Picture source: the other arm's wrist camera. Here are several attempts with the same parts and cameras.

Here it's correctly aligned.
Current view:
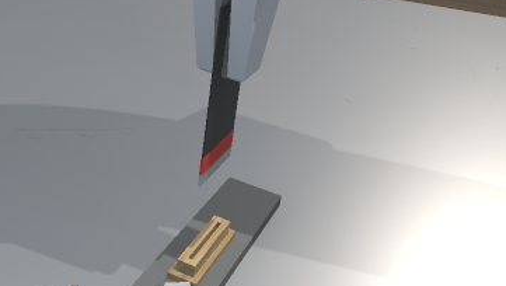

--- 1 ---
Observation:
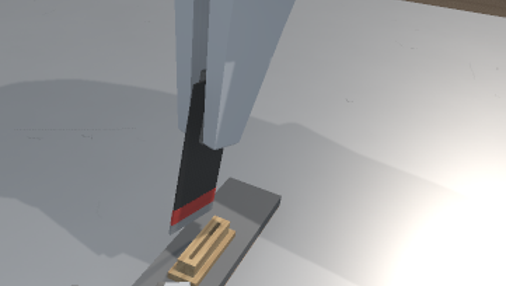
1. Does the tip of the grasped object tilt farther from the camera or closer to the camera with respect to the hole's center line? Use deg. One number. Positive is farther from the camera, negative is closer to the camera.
0
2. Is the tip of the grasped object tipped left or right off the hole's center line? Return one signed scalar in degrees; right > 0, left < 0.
-3
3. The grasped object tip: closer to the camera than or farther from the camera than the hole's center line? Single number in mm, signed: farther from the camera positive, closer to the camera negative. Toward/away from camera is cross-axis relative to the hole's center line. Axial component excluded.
6.8
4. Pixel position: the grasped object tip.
(191, 221)

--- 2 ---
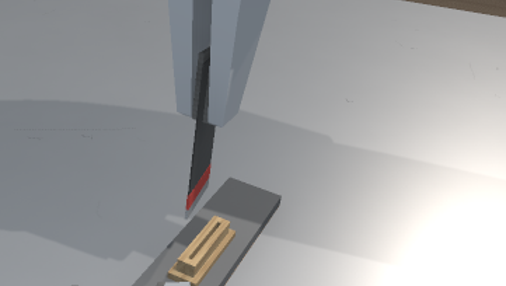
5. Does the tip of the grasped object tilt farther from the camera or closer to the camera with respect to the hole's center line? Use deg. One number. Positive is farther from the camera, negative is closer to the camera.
0
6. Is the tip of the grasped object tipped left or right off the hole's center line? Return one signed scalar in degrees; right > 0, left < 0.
0
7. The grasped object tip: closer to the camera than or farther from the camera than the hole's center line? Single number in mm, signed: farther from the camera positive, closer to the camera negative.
10.0
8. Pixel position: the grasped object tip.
(196, 201)

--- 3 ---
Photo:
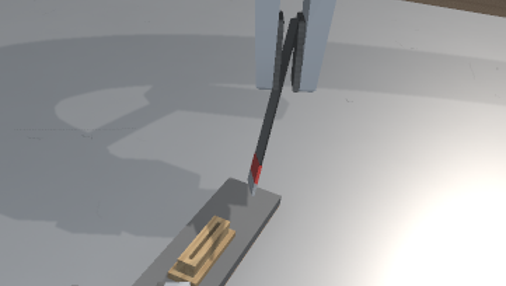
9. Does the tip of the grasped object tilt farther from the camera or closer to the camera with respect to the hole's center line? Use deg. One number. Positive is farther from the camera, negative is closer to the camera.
-21
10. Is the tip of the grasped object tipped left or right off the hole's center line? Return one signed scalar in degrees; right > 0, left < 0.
-6
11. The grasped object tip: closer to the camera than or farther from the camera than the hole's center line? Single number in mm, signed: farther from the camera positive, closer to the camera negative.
1.3
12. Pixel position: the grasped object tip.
(250, 187)

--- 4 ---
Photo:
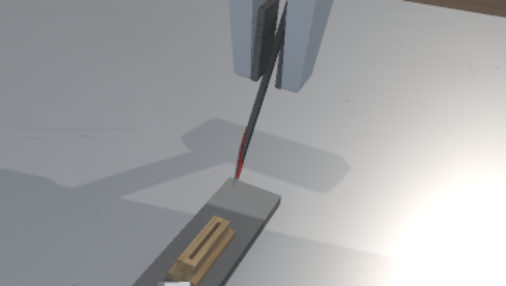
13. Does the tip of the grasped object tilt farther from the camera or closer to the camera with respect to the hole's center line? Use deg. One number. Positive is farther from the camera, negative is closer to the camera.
2
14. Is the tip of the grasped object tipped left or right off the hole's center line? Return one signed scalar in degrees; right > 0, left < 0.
-7
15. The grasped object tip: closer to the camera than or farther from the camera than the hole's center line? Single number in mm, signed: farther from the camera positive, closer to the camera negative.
1.0
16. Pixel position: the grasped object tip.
(237, 168)

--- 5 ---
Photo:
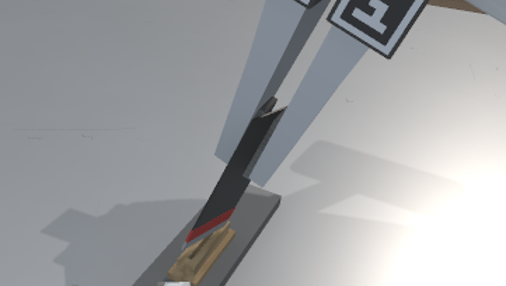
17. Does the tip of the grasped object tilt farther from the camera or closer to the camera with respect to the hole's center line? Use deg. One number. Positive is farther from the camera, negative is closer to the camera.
7
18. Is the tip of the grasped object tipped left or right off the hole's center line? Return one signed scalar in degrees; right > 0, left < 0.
-16
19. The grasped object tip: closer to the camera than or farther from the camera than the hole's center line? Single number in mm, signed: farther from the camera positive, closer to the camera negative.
-1.9
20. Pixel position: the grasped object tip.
(203, 236)

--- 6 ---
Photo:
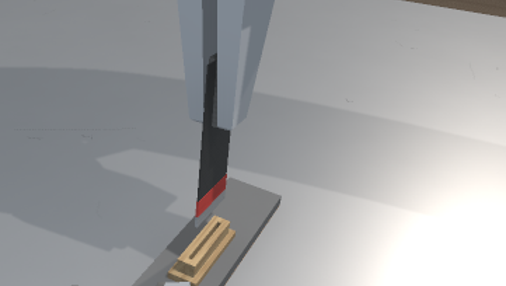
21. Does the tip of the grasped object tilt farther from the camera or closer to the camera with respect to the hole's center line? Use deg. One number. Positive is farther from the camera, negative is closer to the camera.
-4
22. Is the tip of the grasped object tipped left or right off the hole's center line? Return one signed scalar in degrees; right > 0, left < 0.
2
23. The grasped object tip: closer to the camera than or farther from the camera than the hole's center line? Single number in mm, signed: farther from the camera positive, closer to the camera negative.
6.3
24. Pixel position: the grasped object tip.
(210, 211)
